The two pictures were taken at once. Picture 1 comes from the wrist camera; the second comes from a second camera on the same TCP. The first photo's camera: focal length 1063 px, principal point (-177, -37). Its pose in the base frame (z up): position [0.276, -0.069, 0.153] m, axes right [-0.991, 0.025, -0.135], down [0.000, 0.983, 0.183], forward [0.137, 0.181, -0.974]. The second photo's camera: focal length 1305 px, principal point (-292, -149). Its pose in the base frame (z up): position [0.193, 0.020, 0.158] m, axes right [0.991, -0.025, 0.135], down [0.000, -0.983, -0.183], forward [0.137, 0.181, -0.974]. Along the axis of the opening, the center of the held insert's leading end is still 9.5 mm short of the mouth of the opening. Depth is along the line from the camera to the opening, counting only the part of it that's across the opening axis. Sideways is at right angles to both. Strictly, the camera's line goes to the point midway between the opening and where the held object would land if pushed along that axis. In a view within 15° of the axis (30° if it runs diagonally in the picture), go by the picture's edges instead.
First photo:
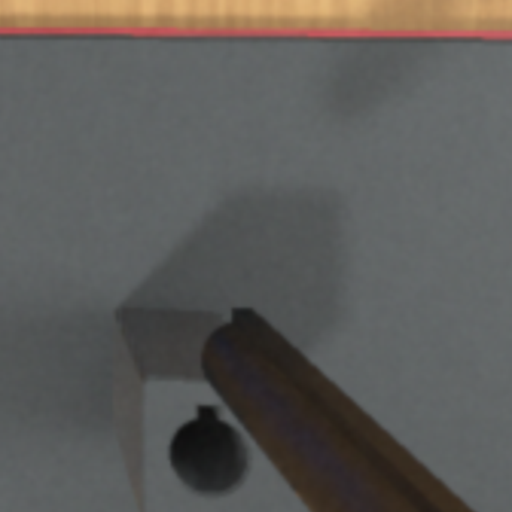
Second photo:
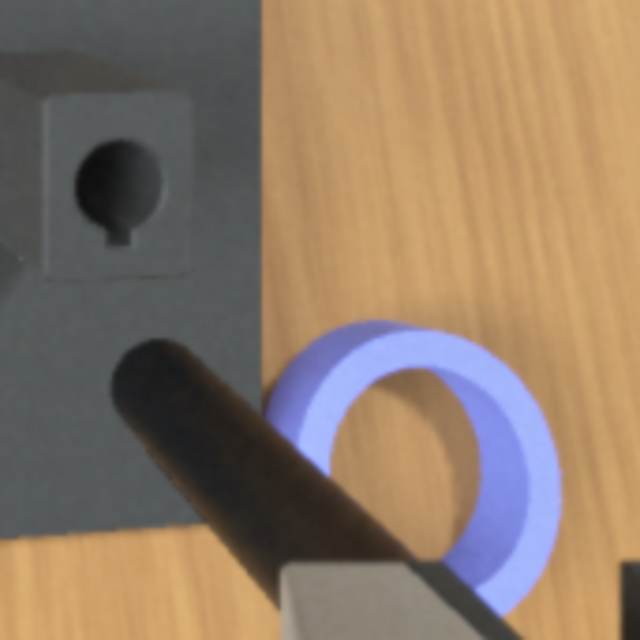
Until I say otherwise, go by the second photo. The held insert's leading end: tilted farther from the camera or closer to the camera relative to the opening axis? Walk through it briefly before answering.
Leading end at (156, 385)
20 mm back along its center line: (267, 500)
If it were straight, that would be at (290, 499)
The difference has a component of 18.2 px closer to the camera
At about 12.89 px/mm, that's 18.2 / 12.89 = 1.4 mm
Its tail end leans asin(1.4 / 20) = 4° that way, so its leading end points farther from the camera
Final answer: farther
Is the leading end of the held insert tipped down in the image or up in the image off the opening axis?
up
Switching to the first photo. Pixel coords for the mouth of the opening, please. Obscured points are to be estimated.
(208, 456)
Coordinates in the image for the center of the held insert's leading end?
(240, 359)
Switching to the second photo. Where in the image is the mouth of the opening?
(120, 187)
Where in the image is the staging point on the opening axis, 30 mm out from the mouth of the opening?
(310, 296)
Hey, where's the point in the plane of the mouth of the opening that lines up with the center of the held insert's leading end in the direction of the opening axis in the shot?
(108, 344)
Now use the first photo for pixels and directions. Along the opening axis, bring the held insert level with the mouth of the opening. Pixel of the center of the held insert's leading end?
(219, 329)
